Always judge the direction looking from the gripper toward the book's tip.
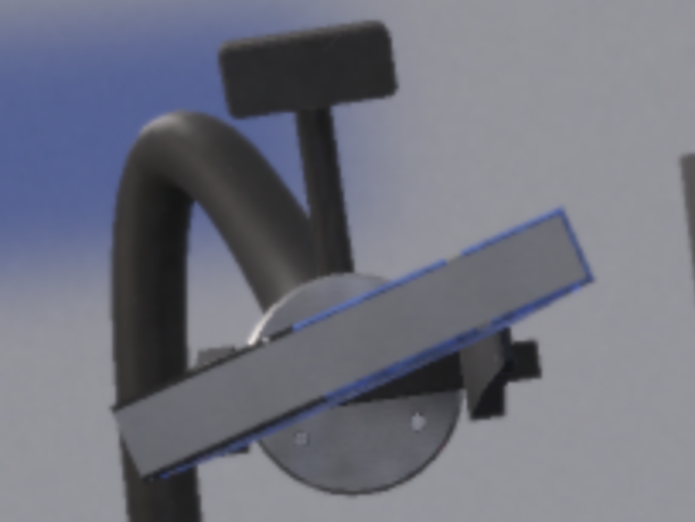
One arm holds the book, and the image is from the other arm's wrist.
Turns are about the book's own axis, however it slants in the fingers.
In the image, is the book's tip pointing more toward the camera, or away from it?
toward

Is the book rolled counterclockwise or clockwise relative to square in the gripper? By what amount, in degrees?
clockwise, 16 degrees
